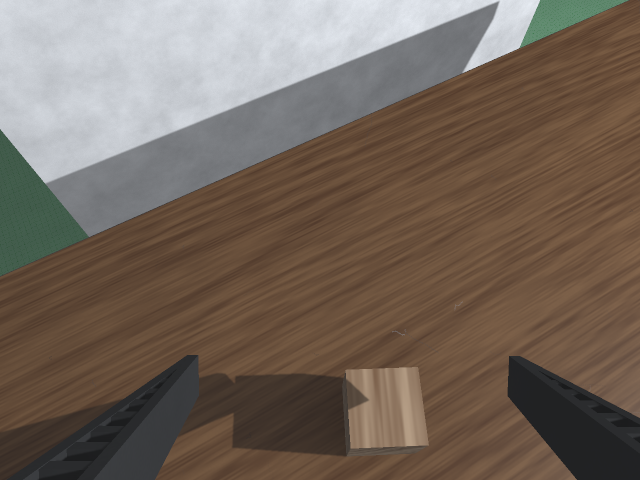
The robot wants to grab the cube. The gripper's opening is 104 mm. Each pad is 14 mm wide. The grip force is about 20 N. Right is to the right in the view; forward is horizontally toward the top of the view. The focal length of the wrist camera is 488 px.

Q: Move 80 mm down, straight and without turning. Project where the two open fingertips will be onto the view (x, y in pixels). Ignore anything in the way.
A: (233, 416) and (451, 416)

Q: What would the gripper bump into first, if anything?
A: The table

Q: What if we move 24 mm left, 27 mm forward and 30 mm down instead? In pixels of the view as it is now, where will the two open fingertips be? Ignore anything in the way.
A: (164, 326) and (414, 327)

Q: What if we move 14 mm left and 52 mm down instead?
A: (191, 404) and (434, 405)

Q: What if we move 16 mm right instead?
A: (247, 375) and (557, 376)

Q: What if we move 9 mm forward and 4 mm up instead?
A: (199, 345) and (507, 346)
